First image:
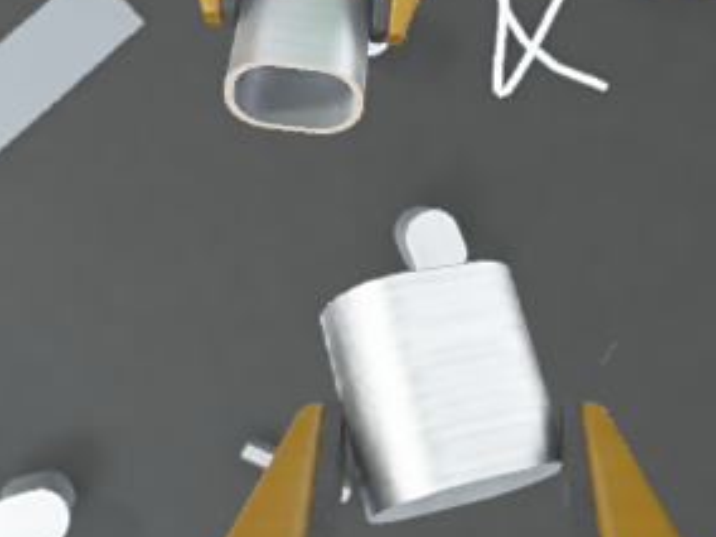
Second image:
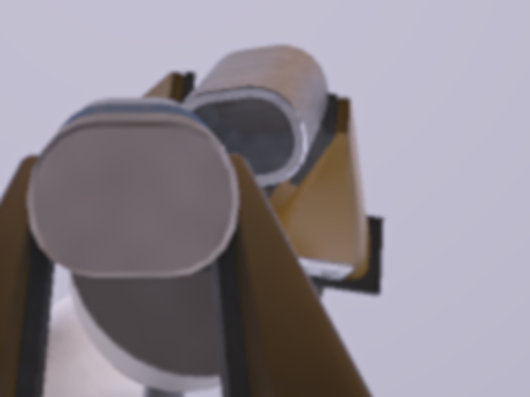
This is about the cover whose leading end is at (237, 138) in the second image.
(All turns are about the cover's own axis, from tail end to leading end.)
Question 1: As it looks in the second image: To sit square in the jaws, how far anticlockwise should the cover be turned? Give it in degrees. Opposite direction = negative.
-23
